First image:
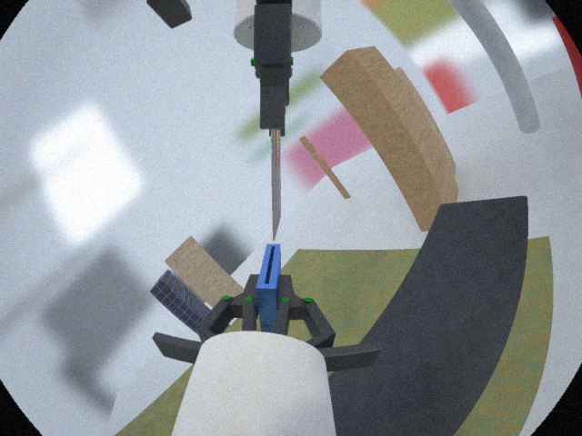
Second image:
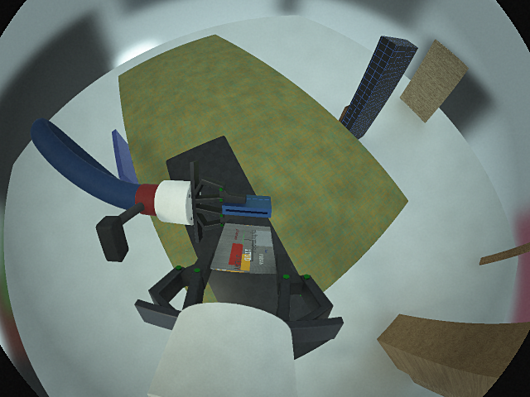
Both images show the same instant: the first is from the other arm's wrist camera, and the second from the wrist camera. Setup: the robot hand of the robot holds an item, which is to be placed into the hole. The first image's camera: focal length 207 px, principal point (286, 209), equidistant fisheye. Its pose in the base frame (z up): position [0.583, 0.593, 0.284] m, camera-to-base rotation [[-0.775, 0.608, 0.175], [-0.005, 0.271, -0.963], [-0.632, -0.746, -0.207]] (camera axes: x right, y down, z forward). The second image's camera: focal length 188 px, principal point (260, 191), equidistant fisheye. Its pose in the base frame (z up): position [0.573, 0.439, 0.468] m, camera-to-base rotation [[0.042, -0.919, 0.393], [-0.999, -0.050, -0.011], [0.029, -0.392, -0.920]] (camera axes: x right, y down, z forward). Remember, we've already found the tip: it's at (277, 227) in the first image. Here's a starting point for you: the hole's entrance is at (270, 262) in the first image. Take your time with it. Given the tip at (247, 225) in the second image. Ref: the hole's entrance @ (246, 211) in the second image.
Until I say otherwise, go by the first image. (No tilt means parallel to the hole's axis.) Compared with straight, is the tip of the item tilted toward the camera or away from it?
The tip is tilted 2° toward the camera.

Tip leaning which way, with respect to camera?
Toward the camera.

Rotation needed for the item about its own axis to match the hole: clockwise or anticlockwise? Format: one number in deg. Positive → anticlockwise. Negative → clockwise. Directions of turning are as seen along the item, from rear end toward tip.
2

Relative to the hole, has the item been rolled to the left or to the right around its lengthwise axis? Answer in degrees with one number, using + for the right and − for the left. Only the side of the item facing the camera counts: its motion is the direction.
-2

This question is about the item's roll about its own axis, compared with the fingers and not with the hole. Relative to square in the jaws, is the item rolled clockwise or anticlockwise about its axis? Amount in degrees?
Clockwise, 3°

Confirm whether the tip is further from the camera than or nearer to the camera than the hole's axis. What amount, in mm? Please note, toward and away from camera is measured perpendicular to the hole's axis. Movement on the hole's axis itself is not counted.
Further, 4 mm

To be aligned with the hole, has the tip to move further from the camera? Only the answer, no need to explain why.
No

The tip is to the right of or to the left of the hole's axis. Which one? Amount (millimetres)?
Right, 6 mm

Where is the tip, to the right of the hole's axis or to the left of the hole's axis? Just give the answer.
Right
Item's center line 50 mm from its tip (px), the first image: (276, 158)
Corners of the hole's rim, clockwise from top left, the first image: (271, 246), (274, 246), (268, 284), (264, 283)
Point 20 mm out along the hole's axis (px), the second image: (245, 218)
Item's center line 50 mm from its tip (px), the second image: (245, 248)
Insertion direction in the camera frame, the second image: [0.02, -0.28, 0.96]
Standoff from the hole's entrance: 28 mm
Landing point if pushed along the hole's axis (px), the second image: (249, 216)
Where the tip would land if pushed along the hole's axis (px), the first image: (278, 259)

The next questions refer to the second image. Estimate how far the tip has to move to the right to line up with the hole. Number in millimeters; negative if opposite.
-5

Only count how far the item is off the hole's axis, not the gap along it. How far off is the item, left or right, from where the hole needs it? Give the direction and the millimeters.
5 mm right
